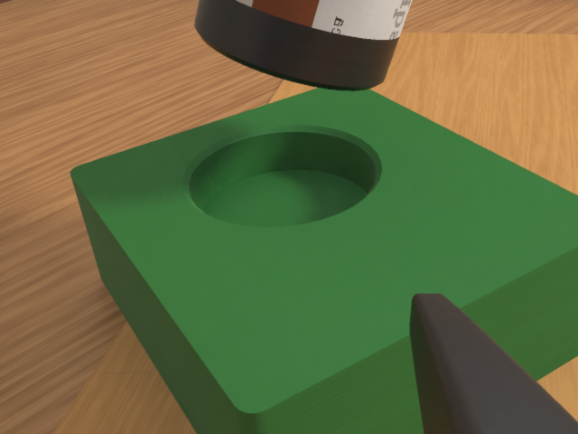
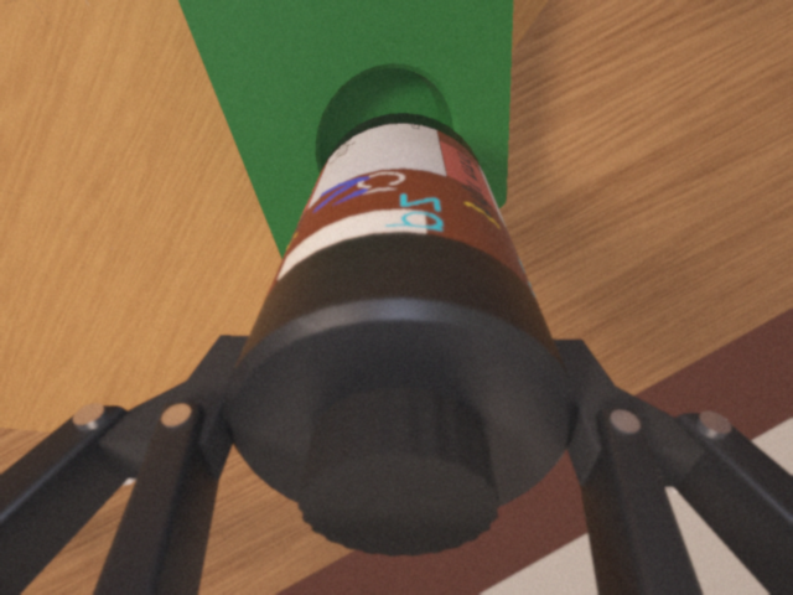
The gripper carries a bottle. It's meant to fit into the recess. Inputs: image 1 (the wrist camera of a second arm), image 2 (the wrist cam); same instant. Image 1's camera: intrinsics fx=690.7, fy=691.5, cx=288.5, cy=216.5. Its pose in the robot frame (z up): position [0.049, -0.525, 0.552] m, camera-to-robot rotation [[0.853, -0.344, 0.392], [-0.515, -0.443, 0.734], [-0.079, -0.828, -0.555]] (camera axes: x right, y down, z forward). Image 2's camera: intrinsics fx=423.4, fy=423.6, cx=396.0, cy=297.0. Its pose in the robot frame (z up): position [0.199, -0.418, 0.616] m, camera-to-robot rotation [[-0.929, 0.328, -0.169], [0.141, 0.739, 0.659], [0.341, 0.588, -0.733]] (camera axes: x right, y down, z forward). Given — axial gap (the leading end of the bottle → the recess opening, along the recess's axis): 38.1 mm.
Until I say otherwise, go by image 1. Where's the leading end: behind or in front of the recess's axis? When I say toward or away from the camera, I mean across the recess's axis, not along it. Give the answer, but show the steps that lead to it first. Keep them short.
Image 1: leading end at (289, 54), recess at (281, 169)
Image 2: leading end at (401, 197), recess at (390, 148)
Let g be the gap along the axis, d the offset away from image 1's camera, and s the offset to the right in image 1
s ≈ 6.2 mm
In image 1 it looks 37.1 mm out along the axis: 0.87 g + 0.5 d - 0.01 s = 37.1
In image 2 it looks -10.2 mm across the axis (right is positive): -0.89 d - 0.45 s = -10.2
Solving: g = 37.9 mm, d = 8.3 mm
So: behind
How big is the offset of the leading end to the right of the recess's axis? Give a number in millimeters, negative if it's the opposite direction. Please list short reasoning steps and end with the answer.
Leading end at (289, 54), recess at (281, 169)
Gap along the axis ≈ 38.1 mm
Pushed straight in, it lands at (298, 156)
Its miss has a component of 17.8 px to the right
Scale that way ≈ 2.85 px/mm
Offset = 17.8 / 2.85 = 6.2 mm
So: +6.2
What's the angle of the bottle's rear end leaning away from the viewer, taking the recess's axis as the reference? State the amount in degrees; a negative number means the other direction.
+5
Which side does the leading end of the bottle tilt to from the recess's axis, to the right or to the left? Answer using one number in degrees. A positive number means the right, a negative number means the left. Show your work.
Leading end at (289, 54)
10 mm back along its center line: (298, 24)
If it were straight, that would be at (287, 23)
The difference has a component of 10.9 px to the right
At about 3.14 px/mm, that's 10.9 / 3.14 = 3.5 mm
Its rear end leans asin(3.5 / 10) = 20° that way, so its leading end points to the left
So: -20
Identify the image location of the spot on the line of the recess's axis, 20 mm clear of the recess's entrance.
(276, 117)
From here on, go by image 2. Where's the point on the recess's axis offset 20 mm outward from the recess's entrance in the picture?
(406, 164)
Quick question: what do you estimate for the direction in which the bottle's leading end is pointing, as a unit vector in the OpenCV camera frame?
[0.01, -0.59, 0.80]
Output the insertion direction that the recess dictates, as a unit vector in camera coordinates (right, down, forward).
[-0.34, -0.59, 0.73]
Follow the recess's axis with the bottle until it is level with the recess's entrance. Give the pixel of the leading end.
(372, 163)
